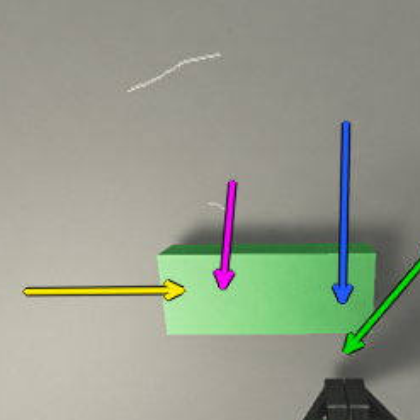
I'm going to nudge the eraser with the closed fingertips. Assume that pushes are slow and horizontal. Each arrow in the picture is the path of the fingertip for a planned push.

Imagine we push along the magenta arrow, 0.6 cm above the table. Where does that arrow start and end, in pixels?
From [232, 183] to [223, 286]

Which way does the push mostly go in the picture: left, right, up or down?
down

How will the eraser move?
It slides, and turns counterclockwise by about 25° (seen from above).
